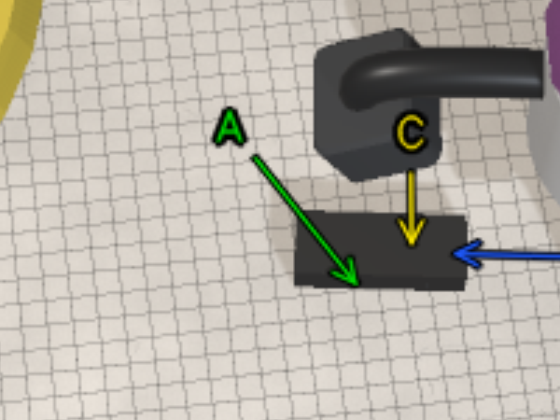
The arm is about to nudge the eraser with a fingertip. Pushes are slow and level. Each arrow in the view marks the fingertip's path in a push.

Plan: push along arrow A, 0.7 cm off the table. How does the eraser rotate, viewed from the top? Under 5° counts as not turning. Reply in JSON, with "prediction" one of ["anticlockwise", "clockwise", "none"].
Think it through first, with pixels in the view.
The push goes from (255, 157) to (355, 282).
In the view, it goes mostly down.
The center of mass is at (380, 250).
The push's line passes left of the center of mass.
Pushing down, left of the center of mass, turns it counterclockwise.
Answer: {"prediction": "anticlockwise"}
